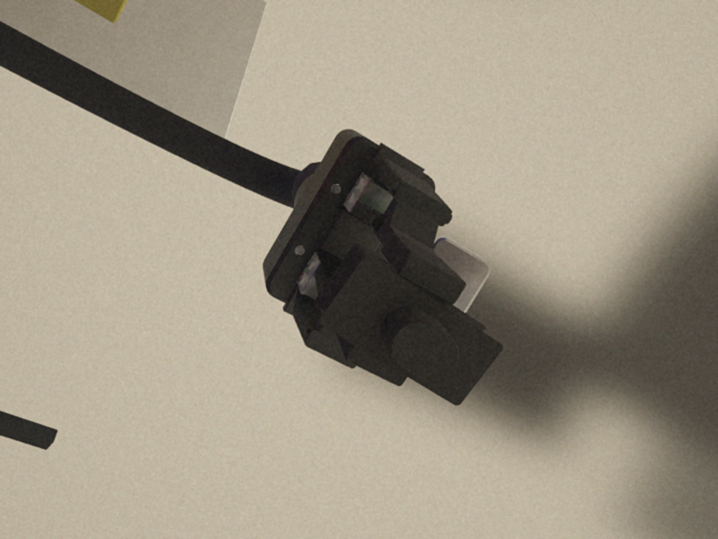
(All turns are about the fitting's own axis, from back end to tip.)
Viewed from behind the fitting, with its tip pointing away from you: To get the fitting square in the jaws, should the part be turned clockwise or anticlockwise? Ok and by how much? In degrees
clockwise, 4 degrees

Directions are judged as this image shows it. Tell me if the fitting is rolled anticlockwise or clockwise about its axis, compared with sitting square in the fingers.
clockwise

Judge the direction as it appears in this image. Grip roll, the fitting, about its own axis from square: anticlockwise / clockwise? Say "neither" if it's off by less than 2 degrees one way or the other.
clockwise

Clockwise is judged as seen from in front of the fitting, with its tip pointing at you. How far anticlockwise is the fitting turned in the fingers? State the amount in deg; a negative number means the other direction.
-4
